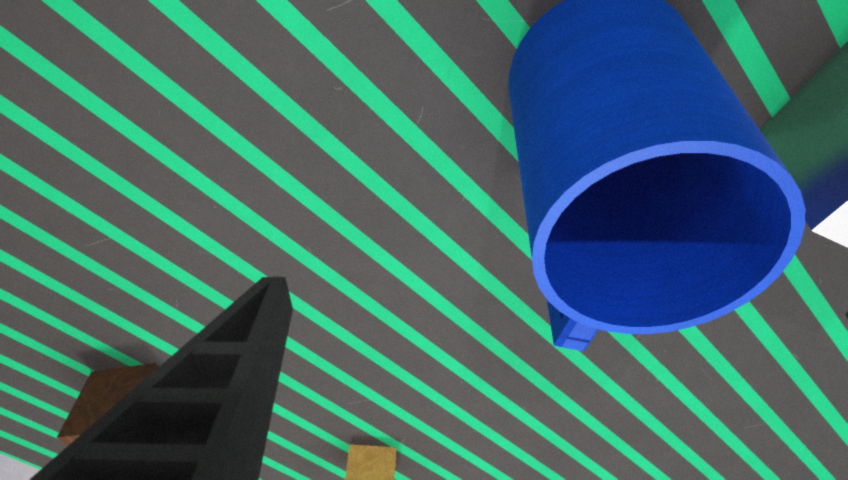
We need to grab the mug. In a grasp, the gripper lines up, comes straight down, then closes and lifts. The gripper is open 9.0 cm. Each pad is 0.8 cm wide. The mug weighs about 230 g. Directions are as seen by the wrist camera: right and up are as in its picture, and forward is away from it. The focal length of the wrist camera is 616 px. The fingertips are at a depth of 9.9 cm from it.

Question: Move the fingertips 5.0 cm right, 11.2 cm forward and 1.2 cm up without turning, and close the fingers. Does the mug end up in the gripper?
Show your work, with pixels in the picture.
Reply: Open fingertips: (504, 229) and (770, 230)
Their height above the table: 7.1 cm
Way in: clear.
The fingers overlap it by 3.2 cm from their tips.
Width at the pads: 6.8 cm
Once gripped, the pads press on it about 20° from head-on.
Weight: about 230 g
Center of mass: (614, 154), 1.4 cm horizontally from the middle of where it's gripped
The pads can hold that.
Answer: Yes
